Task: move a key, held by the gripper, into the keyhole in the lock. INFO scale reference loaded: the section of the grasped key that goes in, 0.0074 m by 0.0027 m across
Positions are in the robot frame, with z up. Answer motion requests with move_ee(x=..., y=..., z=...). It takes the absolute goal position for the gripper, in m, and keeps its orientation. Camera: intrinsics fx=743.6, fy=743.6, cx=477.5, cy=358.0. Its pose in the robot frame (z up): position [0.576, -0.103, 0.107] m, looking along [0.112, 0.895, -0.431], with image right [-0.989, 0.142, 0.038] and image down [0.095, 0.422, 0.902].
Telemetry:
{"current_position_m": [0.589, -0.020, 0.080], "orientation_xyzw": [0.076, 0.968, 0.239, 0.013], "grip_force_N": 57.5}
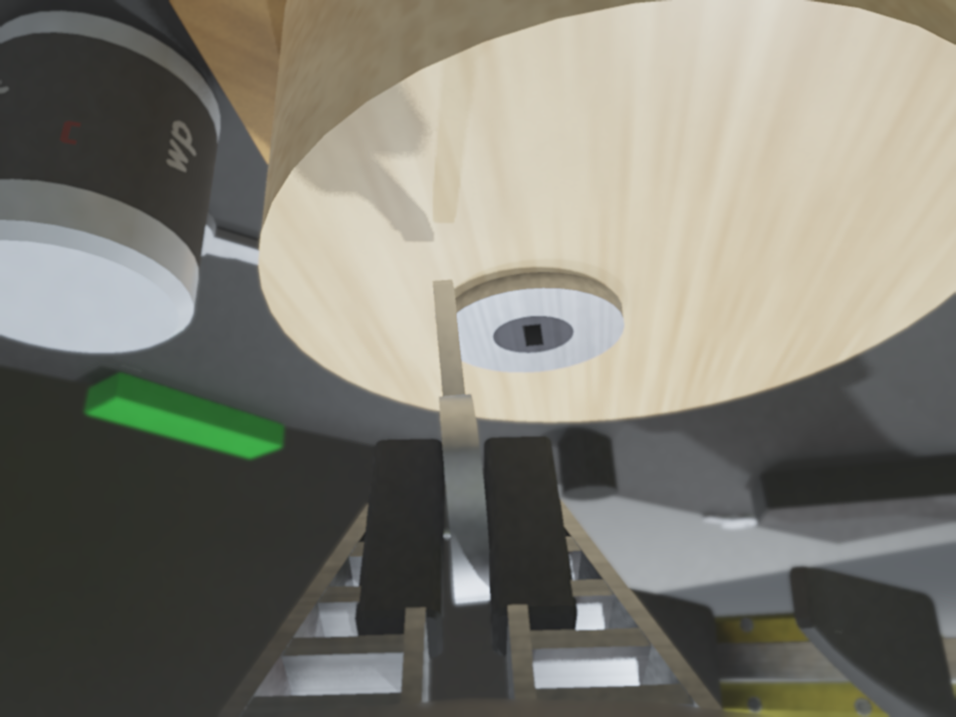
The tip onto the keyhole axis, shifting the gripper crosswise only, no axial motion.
move_ee(x=0.578, y=0.003, z=0.080)
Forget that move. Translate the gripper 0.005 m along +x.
move_ee(x=0.594, y=-0.020, z=0.080)
